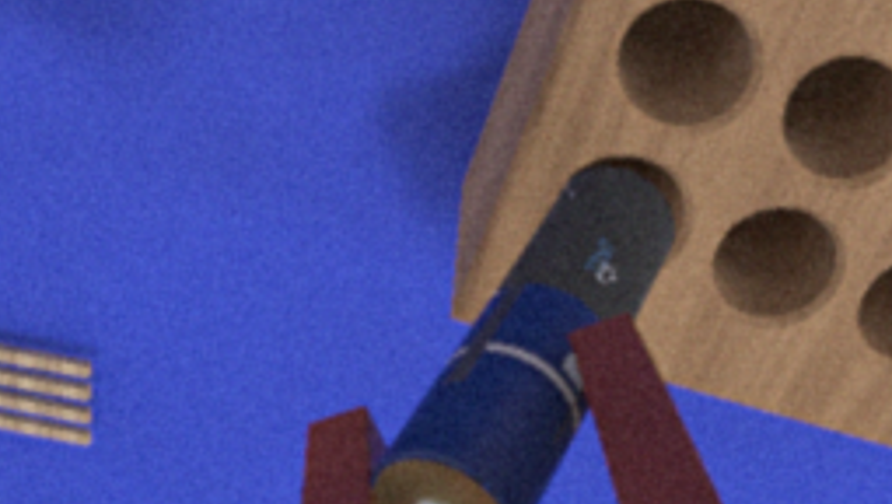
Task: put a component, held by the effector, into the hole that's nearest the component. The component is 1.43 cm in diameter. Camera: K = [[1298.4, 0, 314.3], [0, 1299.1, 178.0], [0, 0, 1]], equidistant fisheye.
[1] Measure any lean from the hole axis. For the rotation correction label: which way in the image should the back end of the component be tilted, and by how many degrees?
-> Right, 21°

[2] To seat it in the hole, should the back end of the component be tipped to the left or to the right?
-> right

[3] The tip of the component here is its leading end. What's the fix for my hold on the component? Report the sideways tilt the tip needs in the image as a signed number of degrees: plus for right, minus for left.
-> -21°

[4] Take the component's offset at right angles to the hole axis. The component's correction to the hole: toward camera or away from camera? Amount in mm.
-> Away from camera, 6.9 mm.

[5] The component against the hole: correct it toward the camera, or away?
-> away
